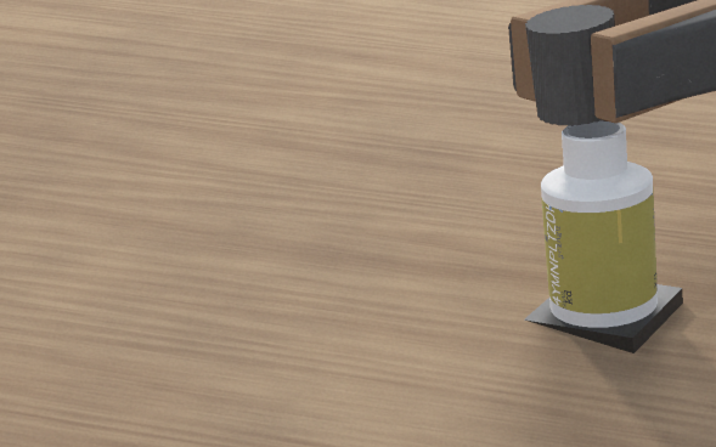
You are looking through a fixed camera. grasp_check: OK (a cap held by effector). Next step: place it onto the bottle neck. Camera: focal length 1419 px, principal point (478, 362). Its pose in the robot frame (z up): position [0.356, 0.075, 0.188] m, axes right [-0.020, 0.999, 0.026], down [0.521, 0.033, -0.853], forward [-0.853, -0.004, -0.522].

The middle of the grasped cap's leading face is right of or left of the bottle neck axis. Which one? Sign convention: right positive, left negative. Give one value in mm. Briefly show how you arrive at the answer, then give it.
Leading end at (580, 109), bottle neck at (593, 129)
Gap along the axis ≈ 3.6 mm
Pushed straight on, it lands at (581, 123)
Its miss has a component of 12.1 px left
Scale that way ≈ 3.92 px/mm
Offset = 12.1 / 3.92 = 3.1 mm
Answer: -3.1
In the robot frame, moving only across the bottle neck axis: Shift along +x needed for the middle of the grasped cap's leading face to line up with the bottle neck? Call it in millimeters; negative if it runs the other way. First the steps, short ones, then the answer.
Move right ≈ 3.1 mm, along [0.02, 0.99, 0.12]
Move farther from the camera ≈ -5.8 mm, along [-1.00, 0.03, -0.06]
x: 3.1 × 0.02 + -5.8 × -1.0 = 5.9 mm
Answer: 5.9
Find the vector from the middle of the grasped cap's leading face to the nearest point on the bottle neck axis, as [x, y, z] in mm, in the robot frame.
[5.9, 2.9, 0.8]
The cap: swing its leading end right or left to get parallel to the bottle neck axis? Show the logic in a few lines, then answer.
Leading end at (580, 109)
20 mm back along its center line: (571, 33)
If it were straight, that would be at (575, 32)
The difference has a component of 4.1 px left
At about 4.02 px/mm, that's 4.1 / 4.02 = 1.0 mm
Its tail end leans asin(1.0 / 20) = 3° that way, so its leading end points right
Answer: Left
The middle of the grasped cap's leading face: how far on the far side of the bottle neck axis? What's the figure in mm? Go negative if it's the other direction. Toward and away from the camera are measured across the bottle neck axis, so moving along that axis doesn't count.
5.8
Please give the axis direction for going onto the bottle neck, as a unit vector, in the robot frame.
[0.07, 0.12, -0.99]
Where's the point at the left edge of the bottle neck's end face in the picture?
(561, 131)
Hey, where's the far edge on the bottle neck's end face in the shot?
(592, 119)
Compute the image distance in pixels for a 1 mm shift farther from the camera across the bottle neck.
1.3
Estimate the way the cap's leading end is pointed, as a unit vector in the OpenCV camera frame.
[0.15, 0.86, 0.49]
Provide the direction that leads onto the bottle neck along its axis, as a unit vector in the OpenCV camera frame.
[0.09, 0.88, 0.46]
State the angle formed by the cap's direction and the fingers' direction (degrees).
94 deg
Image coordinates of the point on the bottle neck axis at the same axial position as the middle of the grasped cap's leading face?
(592, 115)
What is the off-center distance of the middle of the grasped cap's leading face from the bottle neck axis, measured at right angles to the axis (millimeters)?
6.6 mm
